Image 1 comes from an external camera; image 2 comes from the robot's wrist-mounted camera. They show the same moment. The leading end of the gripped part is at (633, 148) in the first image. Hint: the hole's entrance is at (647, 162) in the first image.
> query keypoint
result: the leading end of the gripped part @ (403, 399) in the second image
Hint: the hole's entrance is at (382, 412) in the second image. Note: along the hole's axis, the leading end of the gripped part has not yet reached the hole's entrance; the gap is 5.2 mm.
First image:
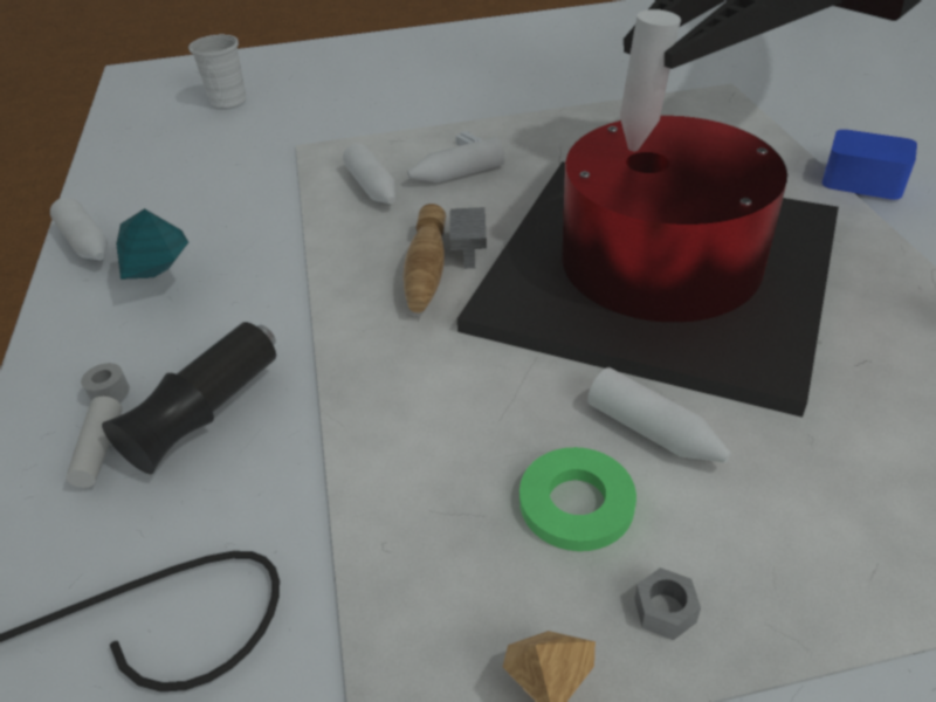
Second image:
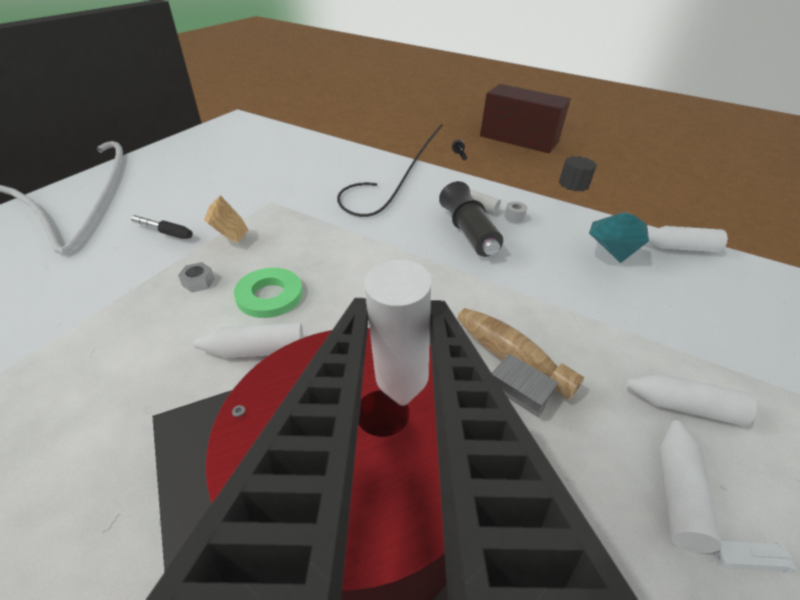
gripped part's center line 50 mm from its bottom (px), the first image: (653, 45)
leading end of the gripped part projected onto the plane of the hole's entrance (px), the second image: (402, 407)
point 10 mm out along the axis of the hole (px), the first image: (649, 143)
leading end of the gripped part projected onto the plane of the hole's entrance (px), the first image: (632, 158)
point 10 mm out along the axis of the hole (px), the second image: (382, 397)
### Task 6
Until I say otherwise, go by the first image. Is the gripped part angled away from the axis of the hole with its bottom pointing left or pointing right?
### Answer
left
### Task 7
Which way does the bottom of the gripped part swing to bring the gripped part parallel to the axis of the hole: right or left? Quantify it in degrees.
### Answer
right, 4.9 degrees
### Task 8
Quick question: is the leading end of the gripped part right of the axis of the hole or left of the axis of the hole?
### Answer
left
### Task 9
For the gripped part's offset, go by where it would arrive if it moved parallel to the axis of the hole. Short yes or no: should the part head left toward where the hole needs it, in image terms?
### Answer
No
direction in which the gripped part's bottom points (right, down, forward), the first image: [-0.04, 0.74, 0.67]
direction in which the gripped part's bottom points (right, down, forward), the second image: [0.02, 0.69, 0.73]
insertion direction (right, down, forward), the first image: [0.05, 0.74, 0.67]
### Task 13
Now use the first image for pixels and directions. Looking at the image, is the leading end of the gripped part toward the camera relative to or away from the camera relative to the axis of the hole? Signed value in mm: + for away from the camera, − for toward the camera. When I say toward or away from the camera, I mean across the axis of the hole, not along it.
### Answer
2.7
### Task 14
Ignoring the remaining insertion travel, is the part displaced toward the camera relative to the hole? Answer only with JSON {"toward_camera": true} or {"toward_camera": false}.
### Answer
{"toward_camera": false}
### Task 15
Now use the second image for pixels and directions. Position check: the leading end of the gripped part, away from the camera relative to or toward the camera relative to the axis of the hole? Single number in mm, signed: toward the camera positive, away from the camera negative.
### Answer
-2.4
